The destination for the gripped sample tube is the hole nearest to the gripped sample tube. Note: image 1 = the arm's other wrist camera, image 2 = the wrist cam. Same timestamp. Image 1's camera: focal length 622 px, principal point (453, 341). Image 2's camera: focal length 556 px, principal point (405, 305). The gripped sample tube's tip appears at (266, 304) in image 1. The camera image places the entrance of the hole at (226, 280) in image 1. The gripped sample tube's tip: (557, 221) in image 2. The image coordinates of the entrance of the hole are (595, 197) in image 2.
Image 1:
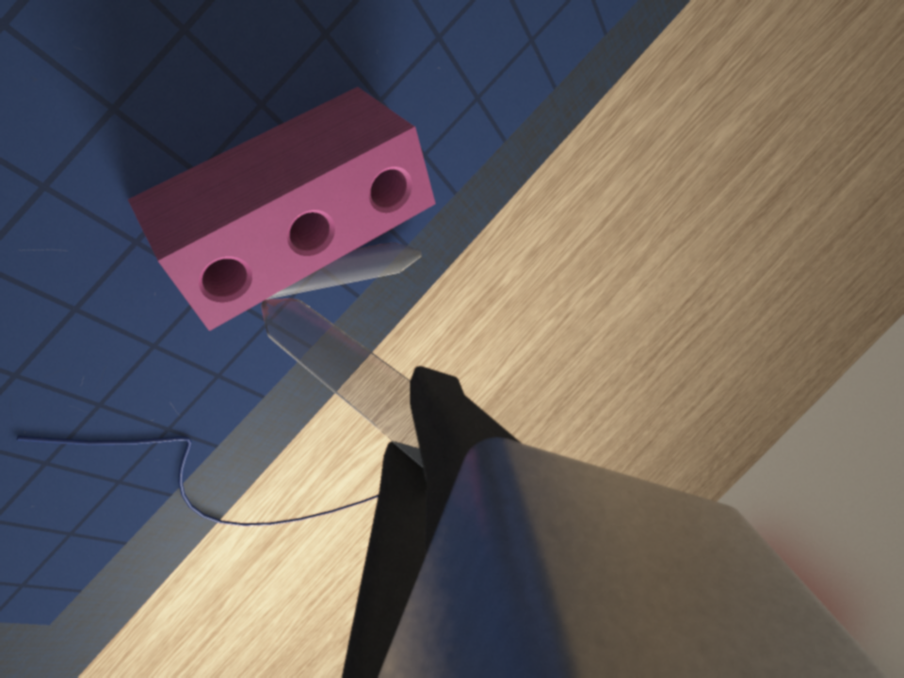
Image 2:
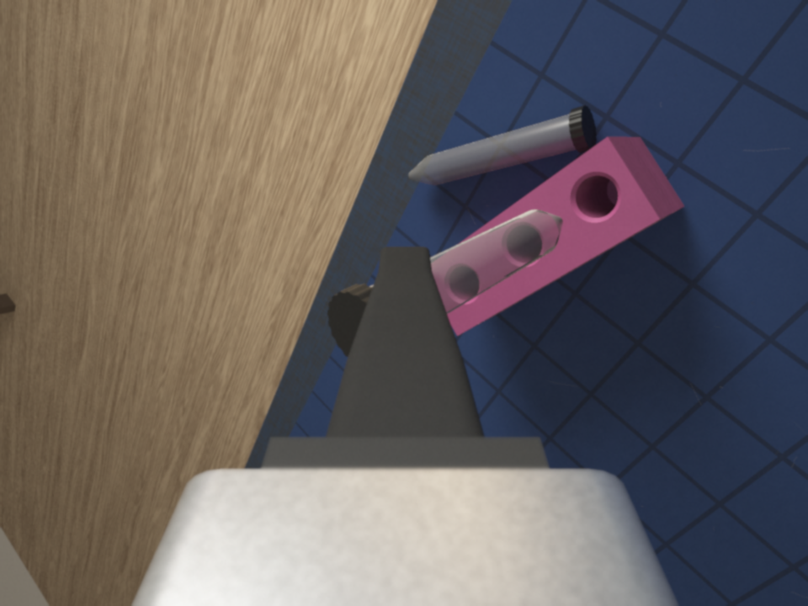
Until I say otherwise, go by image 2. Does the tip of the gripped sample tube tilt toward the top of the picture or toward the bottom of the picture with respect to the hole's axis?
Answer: up
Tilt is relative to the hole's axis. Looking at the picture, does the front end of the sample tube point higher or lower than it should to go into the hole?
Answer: higher
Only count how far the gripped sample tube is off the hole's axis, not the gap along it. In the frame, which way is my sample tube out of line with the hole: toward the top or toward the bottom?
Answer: bottom
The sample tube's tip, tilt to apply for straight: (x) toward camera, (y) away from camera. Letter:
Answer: y
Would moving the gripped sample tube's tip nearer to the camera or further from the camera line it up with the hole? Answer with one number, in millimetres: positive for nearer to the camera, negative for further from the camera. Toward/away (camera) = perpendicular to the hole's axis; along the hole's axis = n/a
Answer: 6.6
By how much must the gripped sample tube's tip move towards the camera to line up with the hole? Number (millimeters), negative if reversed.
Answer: 6.6
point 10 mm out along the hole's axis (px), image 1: (234, 292)
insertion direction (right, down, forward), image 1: [-0.54, -0.56, 0.63]
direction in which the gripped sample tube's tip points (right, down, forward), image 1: [-0.67, -0.42, 0.61]
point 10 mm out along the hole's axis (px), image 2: (587, 199)
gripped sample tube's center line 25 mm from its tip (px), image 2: (524, 239)
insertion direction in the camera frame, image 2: [0.58, -0.23, 0.78]
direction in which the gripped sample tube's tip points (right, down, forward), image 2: [0.66, -0.36, 0.66]
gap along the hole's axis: 30.3 mm
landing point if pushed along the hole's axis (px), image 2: (583, 213)
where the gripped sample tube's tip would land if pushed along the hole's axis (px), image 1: (240, 264)
